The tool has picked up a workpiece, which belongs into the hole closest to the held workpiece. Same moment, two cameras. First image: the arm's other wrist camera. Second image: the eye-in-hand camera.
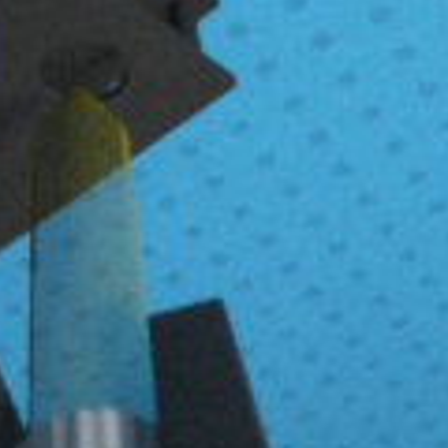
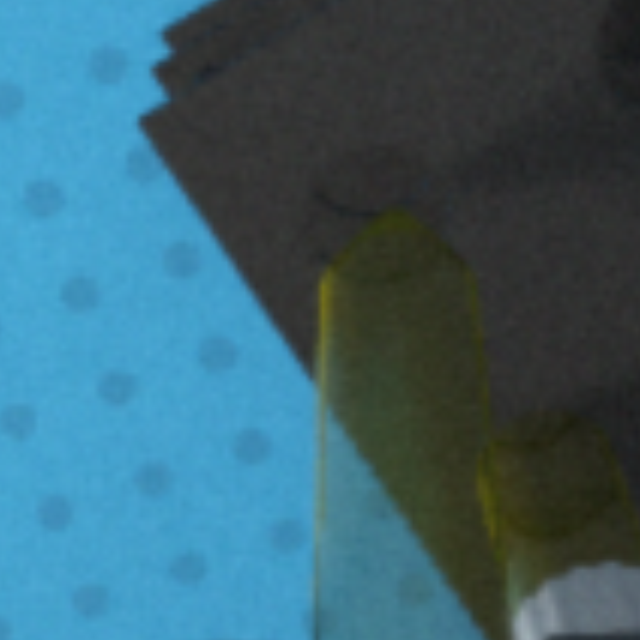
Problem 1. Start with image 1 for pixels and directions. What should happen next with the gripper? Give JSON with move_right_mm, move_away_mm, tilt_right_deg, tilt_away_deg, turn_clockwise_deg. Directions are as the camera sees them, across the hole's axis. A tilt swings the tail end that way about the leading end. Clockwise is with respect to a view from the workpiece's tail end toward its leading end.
{"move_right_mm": 1.3, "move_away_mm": -1.0, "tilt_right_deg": 0, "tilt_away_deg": 13, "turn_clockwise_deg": 0}
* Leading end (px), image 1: [77, 98]
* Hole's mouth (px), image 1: [83, 73]
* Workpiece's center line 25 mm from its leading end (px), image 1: [82, 186]
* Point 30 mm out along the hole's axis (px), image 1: [92, 208]
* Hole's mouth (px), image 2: [379, 215]
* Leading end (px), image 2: [395, 223]
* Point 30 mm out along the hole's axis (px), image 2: [397, 320]
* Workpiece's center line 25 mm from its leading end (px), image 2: [401, 364]
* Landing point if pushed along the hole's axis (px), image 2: [392, 208]
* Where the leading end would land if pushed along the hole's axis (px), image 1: [76, 78]
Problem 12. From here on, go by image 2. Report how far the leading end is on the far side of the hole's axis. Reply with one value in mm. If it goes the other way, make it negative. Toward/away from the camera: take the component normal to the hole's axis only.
-0.5
